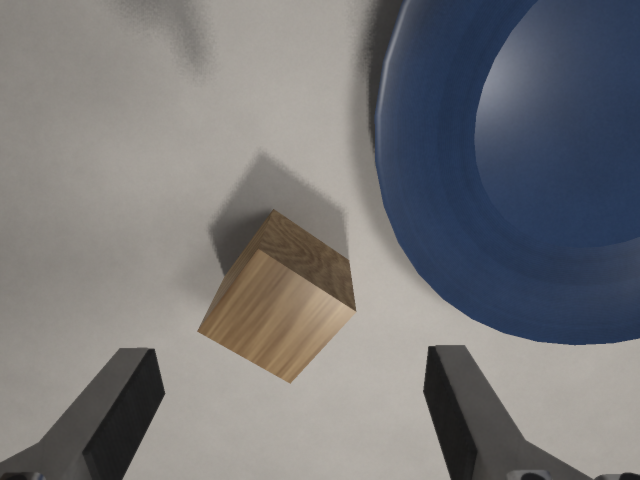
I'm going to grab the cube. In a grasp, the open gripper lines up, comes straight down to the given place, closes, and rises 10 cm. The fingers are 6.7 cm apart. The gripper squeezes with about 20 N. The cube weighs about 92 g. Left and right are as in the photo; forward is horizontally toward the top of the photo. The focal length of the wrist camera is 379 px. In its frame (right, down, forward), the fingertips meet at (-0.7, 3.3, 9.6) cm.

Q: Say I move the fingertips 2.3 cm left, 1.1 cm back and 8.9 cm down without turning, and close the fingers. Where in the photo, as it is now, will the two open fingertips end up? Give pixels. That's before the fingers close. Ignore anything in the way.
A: (189, 256) and (328, 254)

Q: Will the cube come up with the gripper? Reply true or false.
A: false

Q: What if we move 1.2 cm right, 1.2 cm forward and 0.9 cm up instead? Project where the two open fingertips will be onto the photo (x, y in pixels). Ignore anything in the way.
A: (190, 358) and (496, 356)

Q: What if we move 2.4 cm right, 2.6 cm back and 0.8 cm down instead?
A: (264, 420) and (489, 419)

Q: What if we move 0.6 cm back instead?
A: (164, 388) and (422, 386)

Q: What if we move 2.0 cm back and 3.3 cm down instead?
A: (207, 349) and (395, 347)

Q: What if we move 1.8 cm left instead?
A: (90, 369) and (353, 367)

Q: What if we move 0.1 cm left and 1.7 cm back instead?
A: (168, 420) and (415, 418)

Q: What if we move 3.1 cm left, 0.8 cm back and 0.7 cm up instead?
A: (32, 415) and (303, 413)
